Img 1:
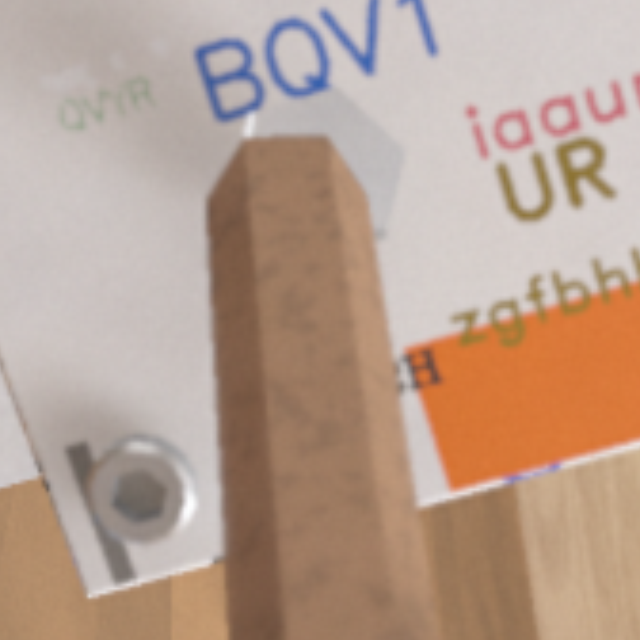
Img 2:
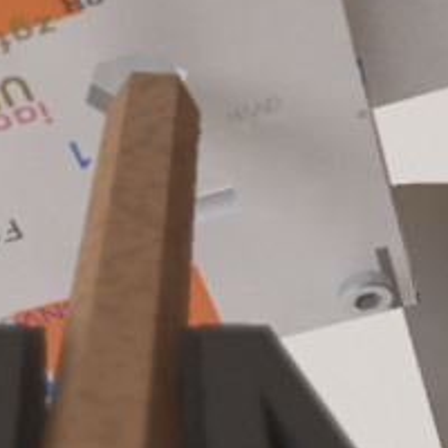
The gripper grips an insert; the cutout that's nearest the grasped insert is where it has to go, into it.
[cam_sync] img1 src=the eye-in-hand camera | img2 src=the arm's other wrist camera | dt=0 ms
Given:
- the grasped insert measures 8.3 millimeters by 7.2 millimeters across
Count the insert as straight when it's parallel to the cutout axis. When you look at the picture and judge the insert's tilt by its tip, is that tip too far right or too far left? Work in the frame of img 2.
The tip is too far right.

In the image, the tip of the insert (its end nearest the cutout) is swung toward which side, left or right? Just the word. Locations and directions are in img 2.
right

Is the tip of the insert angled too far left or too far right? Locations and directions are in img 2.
Too far right

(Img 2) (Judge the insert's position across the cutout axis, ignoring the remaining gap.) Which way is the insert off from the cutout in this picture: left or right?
right

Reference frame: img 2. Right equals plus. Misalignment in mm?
1.3 mm

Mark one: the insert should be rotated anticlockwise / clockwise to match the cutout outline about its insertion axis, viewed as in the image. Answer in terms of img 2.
anticlockwise

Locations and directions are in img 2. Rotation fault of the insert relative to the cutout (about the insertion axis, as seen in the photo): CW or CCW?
CW

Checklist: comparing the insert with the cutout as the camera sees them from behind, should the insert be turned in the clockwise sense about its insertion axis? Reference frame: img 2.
No

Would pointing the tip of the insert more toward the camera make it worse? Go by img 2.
No

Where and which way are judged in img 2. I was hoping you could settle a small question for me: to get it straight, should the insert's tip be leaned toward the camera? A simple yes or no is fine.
Yes

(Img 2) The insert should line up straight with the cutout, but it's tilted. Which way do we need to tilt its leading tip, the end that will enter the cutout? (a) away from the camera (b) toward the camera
b
